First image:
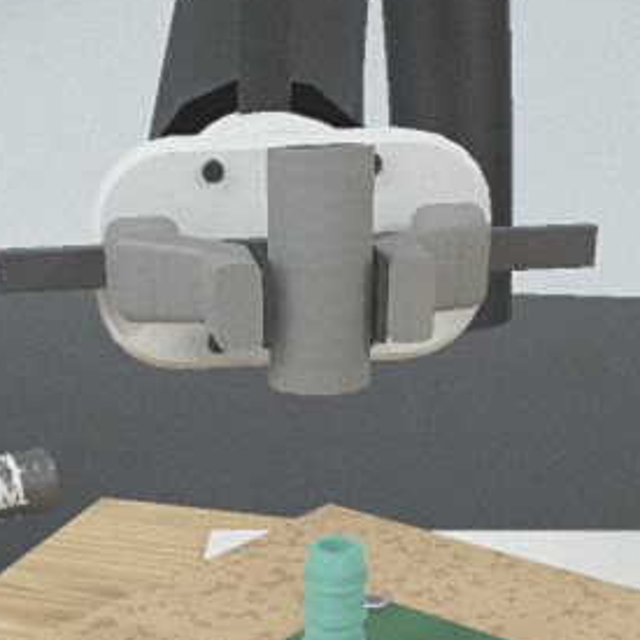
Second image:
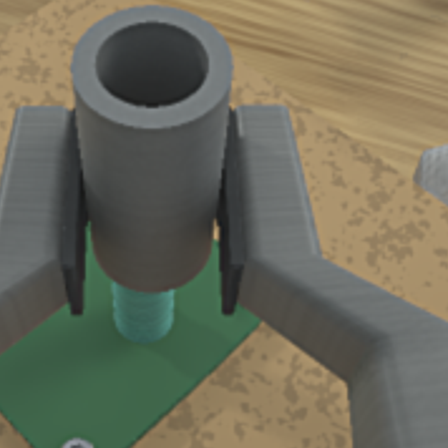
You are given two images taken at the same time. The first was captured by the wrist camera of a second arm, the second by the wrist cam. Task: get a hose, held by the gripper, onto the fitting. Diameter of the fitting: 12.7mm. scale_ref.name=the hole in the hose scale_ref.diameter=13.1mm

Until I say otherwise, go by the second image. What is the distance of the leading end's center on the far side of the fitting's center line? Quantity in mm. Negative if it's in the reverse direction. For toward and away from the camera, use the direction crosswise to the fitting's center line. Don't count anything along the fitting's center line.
-12

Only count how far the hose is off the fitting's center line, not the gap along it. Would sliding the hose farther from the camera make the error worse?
No

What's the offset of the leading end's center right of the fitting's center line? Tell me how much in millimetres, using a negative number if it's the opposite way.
+2

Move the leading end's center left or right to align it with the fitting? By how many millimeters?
Left, 2 mm
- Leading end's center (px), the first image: [319, 383]
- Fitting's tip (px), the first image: [335, 545]
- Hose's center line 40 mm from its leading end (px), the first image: [320, 155]
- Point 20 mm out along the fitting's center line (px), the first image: [336, 442]
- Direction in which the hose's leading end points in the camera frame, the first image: [0.04, 0.92, 0.40]
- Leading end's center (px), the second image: [152, 239]
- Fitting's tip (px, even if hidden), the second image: [142, 256]
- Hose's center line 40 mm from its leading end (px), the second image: [152, 70]
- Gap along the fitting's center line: 28 mm
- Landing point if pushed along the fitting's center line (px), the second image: [152, 312]
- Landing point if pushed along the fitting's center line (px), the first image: [318, 522]

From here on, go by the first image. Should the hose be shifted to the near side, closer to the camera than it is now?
Yes

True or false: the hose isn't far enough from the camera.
False

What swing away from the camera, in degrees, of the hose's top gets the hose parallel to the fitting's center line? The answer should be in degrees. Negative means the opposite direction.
0

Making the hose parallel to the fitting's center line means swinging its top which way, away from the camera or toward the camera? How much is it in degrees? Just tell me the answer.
0°
